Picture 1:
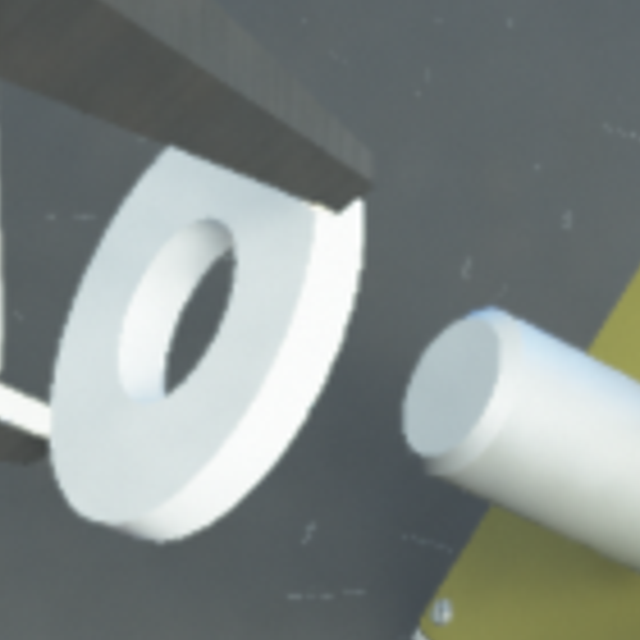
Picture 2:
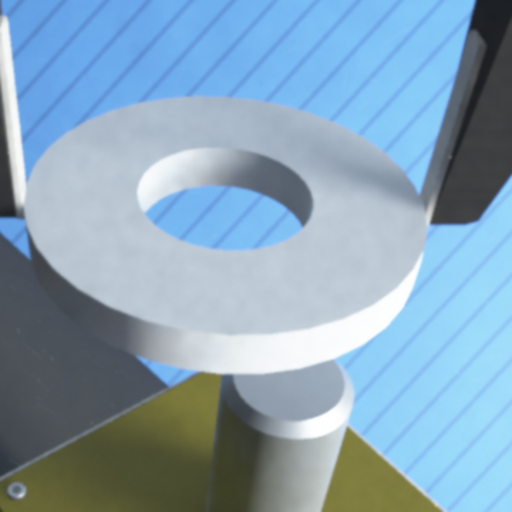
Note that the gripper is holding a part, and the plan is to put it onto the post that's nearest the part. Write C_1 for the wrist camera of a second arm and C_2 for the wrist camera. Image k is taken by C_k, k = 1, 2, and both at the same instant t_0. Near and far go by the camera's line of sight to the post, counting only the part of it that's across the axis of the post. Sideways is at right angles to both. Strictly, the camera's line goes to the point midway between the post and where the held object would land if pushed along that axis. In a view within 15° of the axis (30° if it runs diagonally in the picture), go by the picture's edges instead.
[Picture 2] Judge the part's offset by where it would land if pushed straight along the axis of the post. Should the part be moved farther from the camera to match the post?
No
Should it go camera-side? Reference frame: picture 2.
Yes.
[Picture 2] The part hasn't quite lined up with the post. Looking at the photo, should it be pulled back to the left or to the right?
It should be pulled back to the right.
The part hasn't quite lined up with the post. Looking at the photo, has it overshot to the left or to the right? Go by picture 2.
It has overshot to the left.
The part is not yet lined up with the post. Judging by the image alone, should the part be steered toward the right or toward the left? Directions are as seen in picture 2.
Toward the right
